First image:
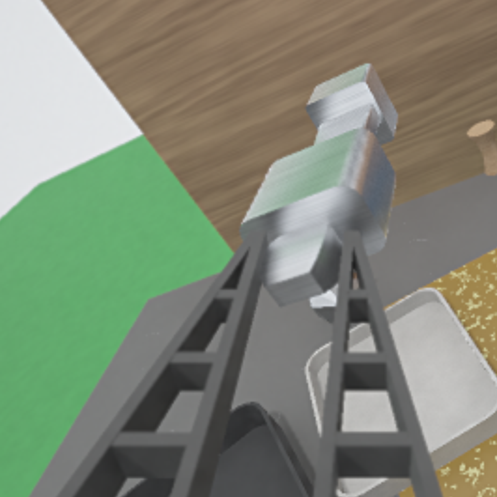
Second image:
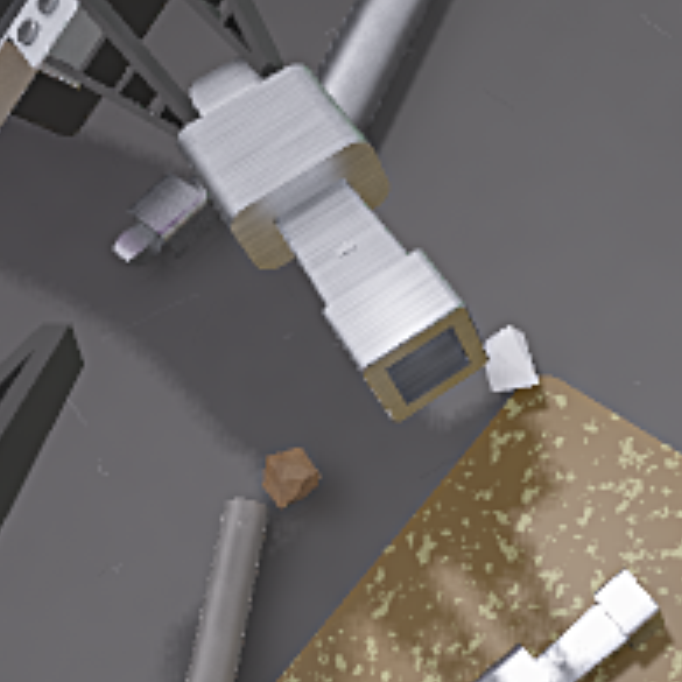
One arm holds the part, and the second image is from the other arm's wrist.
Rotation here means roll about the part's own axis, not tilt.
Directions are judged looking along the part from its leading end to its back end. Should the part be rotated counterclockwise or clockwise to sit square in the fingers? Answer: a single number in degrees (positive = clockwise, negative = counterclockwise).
-26

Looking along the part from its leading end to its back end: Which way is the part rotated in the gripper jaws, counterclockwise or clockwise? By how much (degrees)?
26° clockwise
